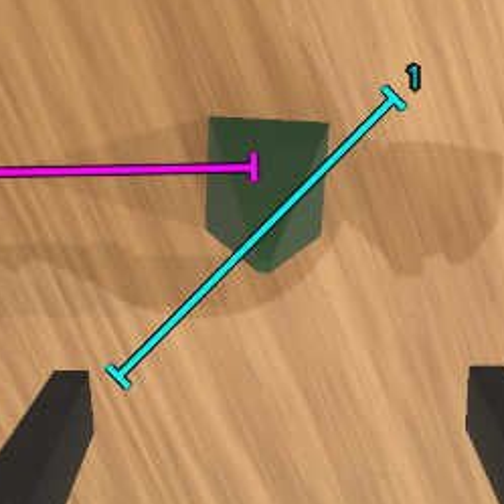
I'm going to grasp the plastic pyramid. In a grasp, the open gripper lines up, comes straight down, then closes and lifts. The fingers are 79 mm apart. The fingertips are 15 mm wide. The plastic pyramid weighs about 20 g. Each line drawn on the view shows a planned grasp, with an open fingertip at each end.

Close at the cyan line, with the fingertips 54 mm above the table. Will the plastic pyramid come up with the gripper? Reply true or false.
true
